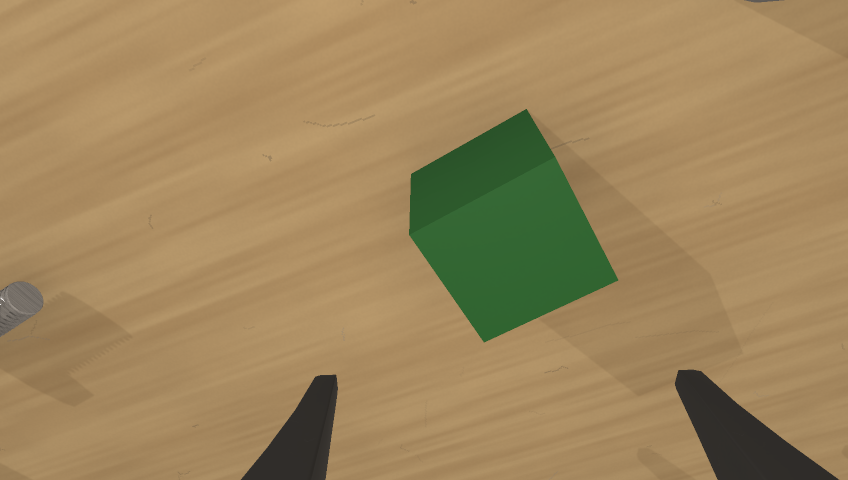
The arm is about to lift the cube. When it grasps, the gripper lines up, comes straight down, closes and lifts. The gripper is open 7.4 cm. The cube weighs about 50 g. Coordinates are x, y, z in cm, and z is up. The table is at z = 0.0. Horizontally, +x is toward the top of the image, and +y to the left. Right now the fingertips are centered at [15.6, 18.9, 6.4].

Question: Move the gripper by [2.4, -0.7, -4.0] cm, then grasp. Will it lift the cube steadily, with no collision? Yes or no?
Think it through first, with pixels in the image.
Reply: Open fingertips: [374, 202] and [659, 199]
Their height above the table: 2.3 cm
Way in: clear.
The fingers overlap it by 1.5 cm from their tips.
They meet a corner or a slope.
That's too steep for friction to hold.
Answer: No
